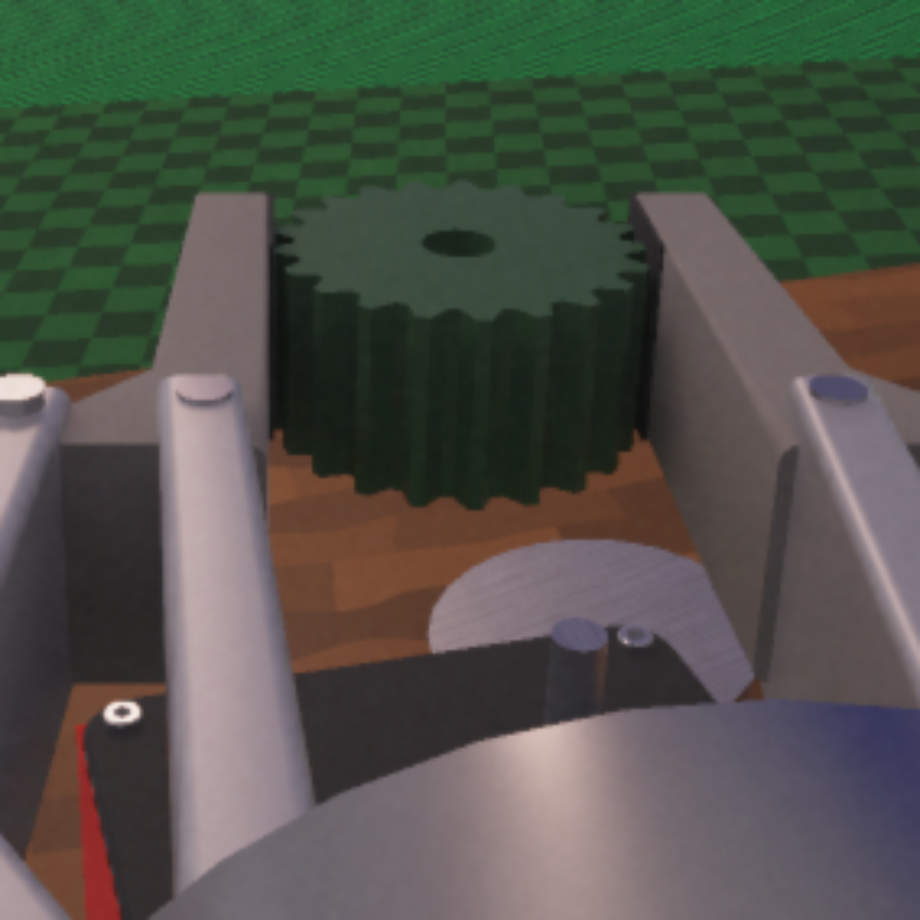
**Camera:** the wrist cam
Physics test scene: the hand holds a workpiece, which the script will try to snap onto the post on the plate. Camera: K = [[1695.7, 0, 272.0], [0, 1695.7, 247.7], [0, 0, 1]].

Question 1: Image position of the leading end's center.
(451, 418)

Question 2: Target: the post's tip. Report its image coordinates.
(579, 634)

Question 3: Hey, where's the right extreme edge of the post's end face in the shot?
(608, 637)

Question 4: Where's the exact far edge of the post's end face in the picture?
(579, 618)

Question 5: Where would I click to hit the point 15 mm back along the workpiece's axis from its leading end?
(456, 294)

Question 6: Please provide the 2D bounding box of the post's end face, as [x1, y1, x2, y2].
[551, 618, 608, 651]

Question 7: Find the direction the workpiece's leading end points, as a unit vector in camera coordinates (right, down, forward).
[0.00, 0.93, 0.37]

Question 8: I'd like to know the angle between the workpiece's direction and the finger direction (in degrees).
90

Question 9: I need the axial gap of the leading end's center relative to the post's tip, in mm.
28

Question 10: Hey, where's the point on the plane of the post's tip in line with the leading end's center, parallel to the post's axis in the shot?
(441, 630)
